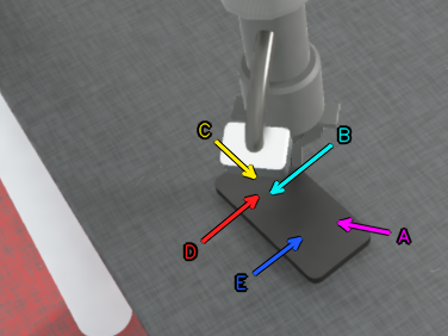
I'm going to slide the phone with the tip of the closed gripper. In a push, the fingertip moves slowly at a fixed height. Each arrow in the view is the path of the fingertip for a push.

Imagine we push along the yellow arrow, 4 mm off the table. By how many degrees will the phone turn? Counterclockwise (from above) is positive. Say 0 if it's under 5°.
0
